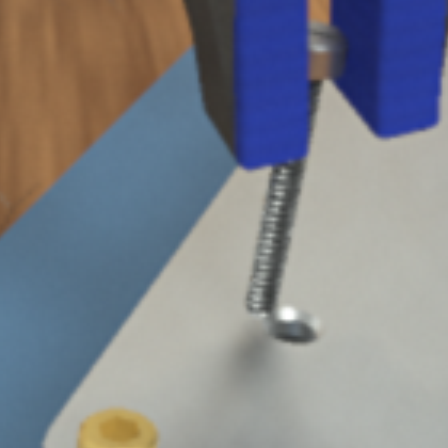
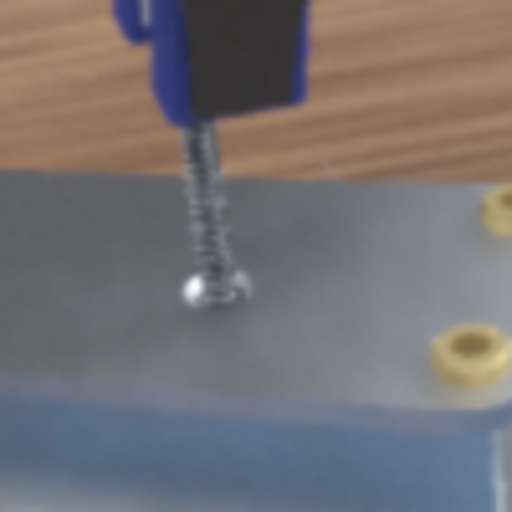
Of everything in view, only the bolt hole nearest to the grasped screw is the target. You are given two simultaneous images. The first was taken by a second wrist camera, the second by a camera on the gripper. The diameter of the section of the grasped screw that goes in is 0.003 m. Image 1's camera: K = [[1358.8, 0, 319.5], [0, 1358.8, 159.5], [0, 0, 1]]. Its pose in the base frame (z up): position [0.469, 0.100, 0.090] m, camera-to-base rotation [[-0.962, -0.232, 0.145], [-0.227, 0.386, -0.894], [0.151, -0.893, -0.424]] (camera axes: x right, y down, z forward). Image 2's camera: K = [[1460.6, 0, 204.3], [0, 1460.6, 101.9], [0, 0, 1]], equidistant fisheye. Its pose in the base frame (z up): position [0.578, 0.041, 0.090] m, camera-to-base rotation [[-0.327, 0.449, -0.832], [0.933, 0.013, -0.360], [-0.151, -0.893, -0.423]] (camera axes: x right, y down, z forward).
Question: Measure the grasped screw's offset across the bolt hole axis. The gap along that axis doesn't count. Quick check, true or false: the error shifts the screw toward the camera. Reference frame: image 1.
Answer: True
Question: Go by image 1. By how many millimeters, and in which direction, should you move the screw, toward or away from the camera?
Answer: 0.7 mm away from the camera
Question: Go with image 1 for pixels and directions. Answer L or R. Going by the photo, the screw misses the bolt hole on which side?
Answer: L
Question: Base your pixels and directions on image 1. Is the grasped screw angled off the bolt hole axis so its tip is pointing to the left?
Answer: Yes
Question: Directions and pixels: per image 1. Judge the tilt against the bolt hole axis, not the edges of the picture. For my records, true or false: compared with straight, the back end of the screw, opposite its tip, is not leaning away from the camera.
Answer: True
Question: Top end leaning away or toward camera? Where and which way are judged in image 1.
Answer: toward
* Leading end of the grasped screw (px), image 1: [260, 310]
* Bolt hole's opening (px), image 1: [293, 326]
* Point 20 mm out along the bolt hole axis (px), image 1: [328, 121]
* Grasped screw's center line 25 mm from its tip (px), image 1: [311, 50]
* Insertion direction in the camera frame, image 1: [-0.15, 0.89, 0.42]
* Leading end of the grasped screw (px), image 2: [218, 294]
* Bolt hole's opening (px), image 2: [218, 288]
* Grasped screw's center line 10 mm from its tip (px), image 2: [204, 183]
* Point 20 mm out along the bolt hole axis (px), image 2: [180, 68]
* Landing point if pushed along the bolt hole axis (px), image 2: [221, 310]
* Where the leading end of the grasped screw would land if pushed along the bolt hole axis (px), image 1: [257, 324]
